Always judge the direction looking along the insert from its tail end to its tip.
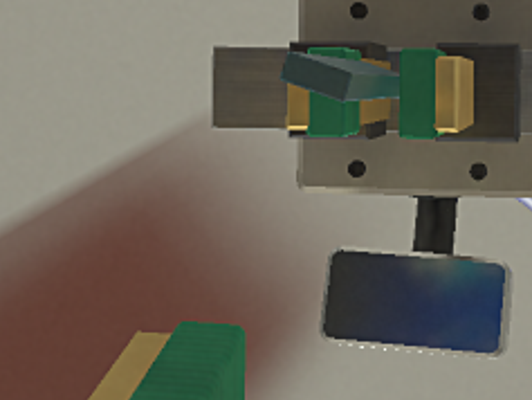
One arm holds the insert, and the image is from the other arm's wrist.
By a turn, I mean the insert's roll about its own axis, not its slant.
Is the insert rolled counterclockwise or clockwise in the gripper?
counterclockwise

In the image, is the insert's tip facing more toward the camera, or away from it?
toward

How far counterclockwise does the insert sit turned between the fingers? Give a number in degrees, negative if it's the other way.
18
